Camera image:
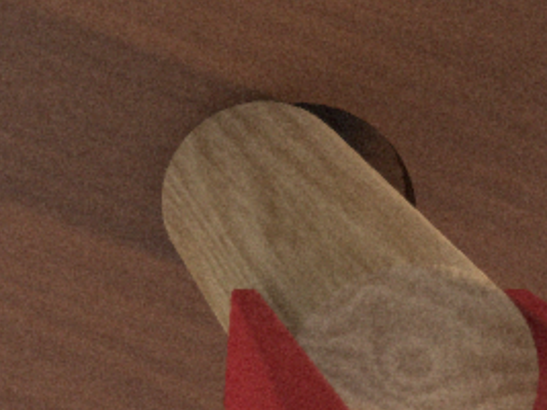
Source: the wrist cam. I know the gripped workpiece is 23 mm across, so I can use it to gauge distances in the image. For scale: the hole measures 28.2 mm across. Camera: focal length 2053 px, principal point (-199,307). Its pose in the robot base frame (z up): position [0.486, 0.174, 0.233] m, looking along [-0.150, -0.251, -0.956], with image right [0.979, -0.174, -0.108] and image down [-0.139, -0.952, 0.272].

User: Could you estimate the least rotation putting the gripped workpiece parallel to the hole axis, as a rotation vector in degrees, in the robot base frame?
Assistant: [-4, -6, 0]
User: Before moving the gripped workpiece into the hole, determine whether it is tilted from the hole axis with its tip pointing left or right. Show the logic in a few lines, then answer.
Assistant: Tip at (257,195)
50 mm back along its center line: (367,333)
If it were straight, that would be at (312,310)
The difference has a component of 57.6 px right
At about 10.65 px/mm, that's 57.6 / 10.65 = 5.4 mm
Its tail end leans asin(5.4 / 50) = 6° that way, so its tip points left
=> Left
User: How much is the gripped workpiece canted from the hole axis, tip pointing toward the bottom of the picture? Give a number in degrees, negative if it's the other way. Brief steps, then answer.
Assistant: Tip at (257,195)
50 mm back along its center line: (367,333)
If it were straight, that would be at (312,310)
The difference has a component of 22.0 px toward the bottom of the picture
At about 10.04 px/mm, that's 22.0 / 10.04 = 2.2 mm
Its tail end leans asin(2.2 / 50) = 3° that way, so its tip points toward the top of the picture
=> -3
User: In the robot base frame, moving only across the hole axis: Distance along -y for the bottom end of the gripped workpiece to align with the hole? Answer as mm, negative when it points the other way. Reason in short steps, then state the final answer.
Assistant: Move right ≈ 4.8 mm, along [0.98, -0.17, 0.00]
Move toward the bottom of the picture ≈ 3.0 mm, along [-0.17, -0.98, 0.00]
y: 4.8 × -0.17 + 3.0 × -0.98 = -3.8 mm
=> 3.8
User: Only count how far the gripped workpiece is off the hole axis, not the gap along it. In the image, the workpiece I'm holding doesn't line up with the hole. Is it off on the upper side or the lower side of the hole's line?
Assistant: upper
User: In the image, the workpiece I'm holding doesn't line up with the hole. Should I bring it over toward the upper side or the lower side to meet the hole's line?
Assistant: lower
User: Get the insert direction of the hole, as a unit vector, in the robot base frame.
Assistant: [0.00, 0.00, -1.00]
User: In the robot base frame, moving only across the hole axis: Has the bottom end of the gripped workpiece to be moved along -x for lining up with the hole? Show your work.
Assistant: Move right ≈ 4.8 mm, along [0.98, -0.17, 0.00]
Move toward the bottom of the picture ≈ 3.0 mm, along [-0.17, -0.98, 0.00]
x: 4.8 × 0.98 + 3.0 × -0.17 = 4.2 mm
=> No
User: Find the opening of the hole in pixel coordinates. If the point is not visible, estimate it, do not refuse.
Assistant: (295,218)
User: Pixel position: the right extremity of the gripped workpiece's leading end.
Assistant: (354,195)
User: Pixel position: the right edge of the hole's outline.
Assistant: (415,221)
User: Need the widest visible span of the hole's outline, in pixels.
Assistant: 241
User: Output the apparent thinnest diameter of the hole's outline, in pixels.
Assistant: 225
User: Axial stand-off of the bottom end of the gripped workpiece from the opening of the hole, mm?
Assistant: 1.5 mm
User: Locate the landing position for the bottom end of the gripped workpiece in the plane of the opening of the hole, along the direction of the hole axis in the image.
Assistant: (256,193)
